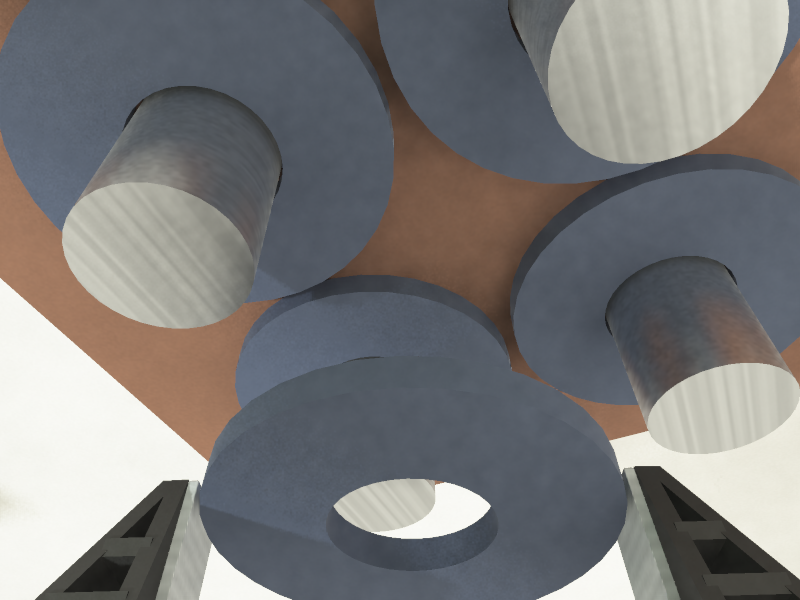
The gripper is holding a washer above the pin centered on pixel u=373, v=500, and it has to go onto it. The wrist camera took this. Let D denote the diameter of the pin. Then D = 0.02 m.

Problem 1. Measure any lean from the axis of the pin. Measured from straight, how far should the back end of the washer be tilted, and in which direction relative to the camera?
2°, away from the camera
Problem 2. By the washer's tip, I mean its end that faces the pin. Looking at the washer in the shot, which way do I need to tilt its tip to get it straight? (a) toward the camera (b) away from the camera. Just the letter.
a
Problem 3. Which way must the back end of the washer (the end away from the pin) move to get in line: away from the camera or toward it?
Away from the camera
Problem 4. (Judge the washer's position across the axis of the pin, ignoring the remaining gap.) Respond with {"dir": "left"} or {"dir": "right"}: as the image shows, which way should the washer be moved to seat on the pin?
{"dir": "left"}
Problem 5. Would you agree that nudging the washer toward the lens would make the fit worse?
Yes
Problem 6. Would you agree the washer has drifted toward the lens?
Yes
